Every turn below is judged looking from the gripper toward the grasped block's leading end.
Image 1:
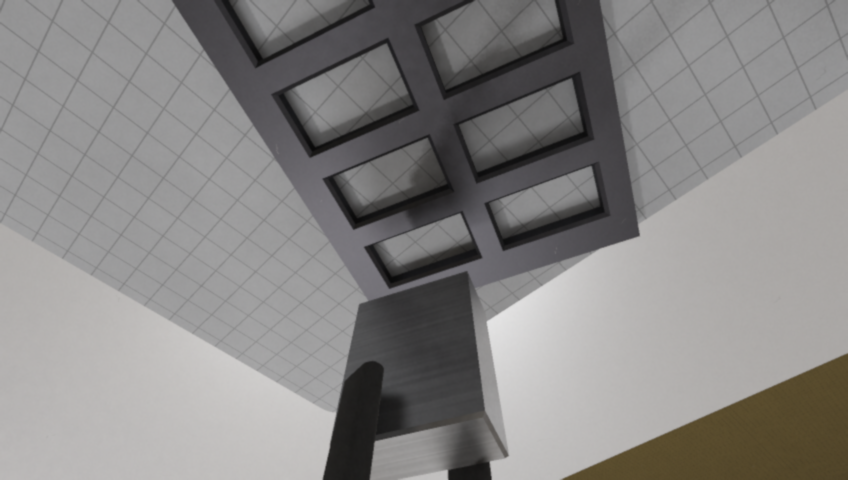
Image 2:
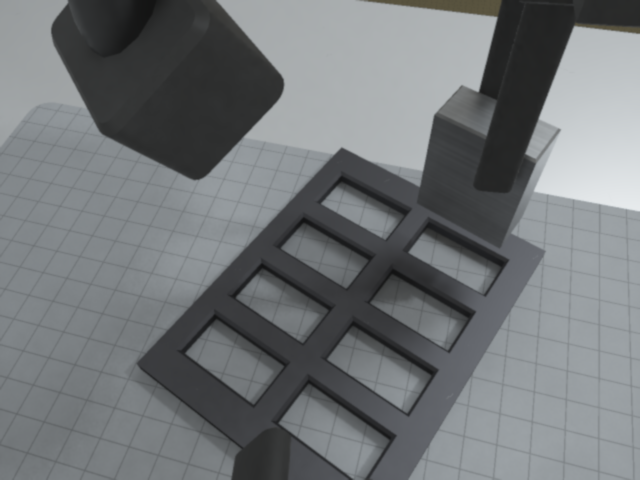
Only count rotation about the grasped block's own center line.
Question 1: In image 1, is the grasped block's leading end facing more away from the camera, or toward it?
away
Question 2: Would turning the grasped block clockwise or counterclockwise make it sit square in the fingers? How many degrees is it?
counterclockwise, 29 degrees
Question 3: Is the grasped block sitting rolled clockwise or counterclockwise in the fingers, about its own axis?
clockwise
